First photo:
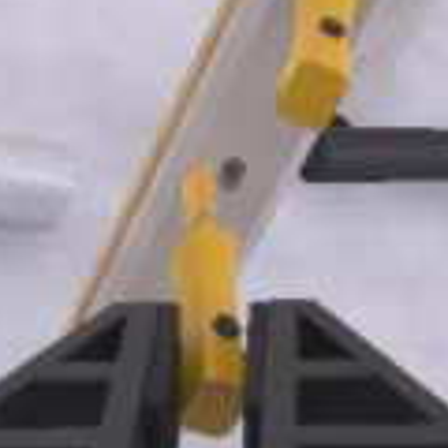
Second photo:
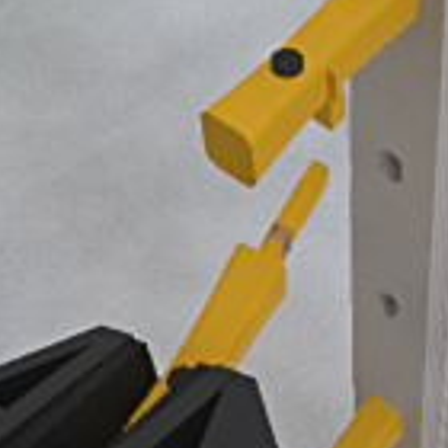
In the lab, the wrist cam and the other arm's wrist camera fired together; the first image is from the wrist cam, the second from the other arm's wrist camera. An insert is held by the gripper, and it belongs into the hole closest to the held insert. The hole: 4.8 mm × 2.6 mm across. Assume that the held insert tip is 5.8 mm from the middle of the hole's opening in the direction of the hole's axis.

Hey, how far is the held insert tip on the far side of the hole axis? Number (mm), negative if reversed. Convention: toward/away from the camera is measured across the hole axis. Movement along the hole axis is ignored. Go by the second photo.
-0.3

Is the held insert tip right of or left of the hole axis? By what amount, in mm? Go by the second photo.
4.5 mm left

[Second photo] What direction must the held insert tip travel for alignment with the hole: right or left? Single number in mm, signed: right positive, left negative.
+4.5

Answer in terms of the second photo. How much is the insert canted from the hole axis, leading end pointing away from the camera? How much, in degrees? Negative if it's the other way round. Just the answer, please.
+5

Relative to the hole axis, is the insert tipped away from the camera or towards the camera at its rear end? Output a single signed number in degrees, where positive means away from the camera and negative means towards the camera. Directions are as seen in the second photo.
-5

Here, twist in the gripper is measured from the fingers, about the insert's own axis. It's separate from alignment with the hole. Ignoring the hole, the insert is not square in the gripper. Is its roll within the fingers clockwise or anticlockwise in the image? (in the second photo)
Clockwise

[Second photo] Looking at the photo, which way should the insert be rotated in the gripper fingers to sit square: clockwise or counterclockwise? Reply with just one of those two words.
counterclockwise

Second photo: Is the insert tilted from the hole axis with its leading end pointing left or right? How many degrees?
10° left

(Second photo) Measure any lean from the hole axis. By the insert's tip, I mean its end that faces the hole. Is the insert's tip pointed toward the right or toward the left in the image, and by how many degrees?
Toward the left, 10°

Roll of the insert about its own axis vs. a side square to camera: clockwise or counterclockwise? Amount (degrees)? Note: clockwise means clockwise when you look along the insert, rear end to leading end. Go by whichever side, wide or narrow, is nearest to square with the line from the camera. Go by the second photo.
Hard to tell from this view: probably between 13° clockwise and 21° counterclockwise. I'd look again from closer, or from another side.
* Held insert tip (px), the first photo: [196, 177]
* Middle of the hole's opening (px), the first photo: [231, 174]
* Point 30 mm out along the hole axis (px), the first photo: [191, 356]
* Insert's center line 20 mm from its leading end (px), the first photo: [207, 308]
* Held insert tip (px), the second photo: [319, 173]
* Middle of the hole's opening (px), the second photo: [390, 166]
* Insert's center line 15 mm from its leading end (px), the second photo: [244, 299]
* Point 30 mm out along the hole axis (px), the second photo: [183, 396]
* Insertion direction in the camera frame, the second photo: [0.63, -0.59, 0.50]
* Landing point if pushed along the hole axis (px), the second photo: [356, 133]
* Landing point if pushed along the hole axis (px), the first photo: [204, 147]
